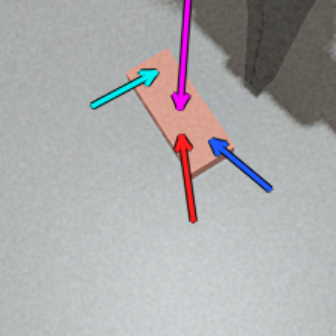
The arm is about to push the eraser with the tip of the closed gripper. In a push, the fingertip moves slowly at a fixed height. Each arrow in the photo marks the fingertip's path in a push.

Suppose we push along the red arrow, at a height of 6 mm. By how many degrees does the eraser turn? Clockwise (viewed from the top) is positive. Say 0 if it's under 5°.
0
